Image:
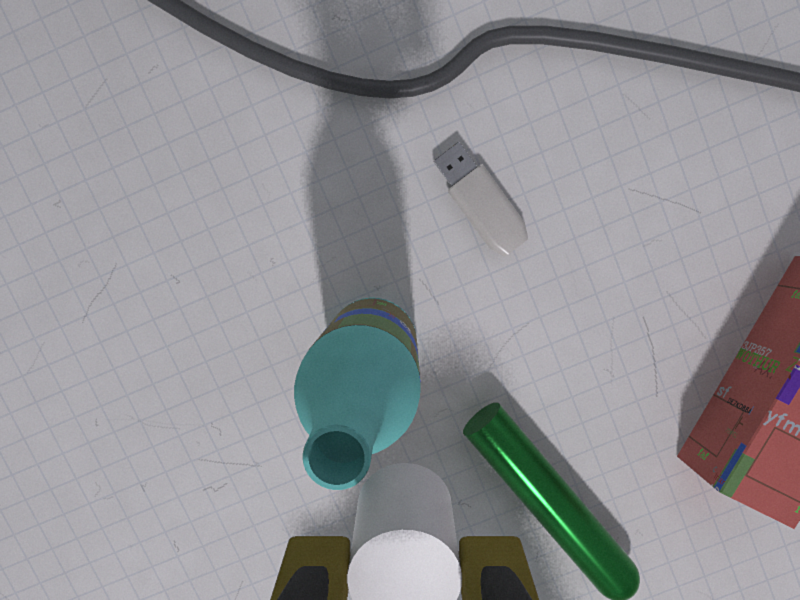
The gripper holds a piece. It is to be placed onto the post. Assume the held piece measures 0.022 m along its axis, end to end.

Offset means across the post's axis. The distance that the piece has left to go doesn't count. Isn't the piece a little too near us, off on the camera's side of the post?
No
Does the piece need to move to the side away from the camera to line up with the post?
No
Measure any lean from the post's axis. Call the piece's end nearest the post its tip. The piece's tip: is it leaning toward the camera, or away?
toward
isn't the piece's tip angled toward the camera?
yes
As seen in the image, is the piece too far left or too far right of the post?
Too far right
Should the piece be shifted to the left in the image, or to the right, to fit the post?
It should be shifted to the left.
